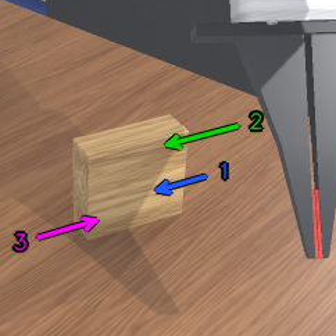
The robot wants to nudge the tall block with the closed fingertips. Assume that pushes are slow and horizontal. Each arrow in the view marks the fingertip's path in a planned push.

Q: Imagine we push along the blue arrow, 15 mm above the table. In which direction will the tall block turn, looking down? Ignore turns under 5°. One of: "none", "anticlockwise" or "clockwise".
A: none
